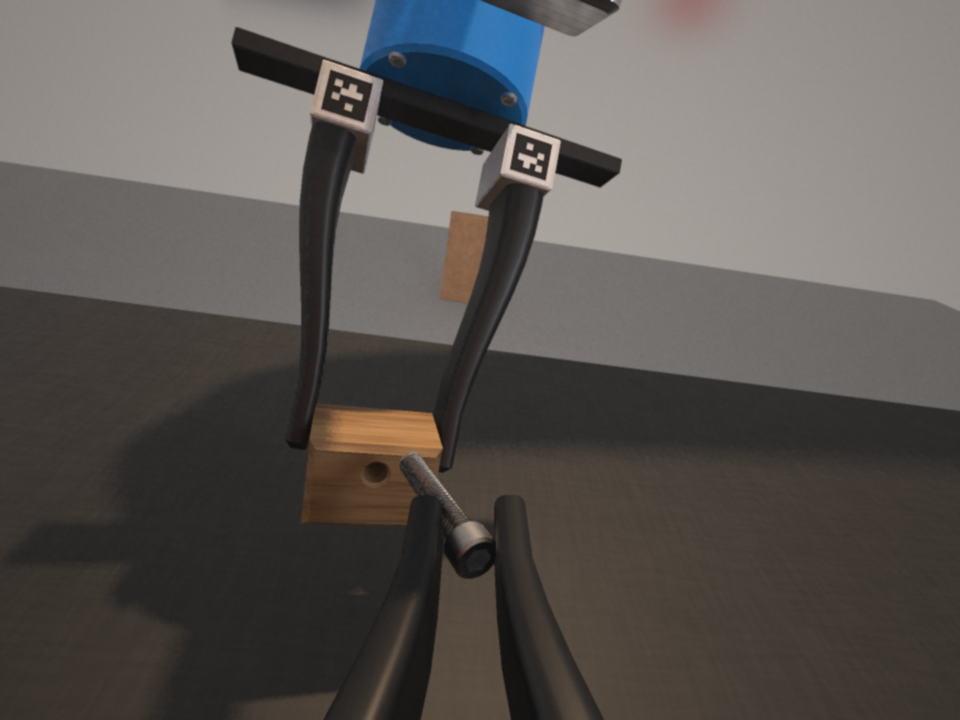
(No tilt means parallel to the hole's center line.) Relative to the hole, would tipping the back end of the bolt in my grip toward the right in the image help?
No

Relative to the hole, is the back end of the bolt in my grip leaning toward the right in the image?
Yes

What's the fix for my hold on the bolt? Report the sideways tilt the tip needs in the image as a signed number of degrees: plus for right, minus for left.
14°

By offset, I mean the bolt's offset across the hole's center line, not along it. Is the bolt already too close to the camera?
Yes

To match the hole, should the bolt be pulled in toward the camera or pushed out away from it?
Pushed out

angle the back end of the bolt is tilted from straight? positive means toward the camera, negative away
-2°

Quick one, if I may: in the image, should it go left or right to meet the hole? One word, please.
left

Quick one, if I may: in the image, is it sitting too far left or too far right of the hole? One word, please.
right
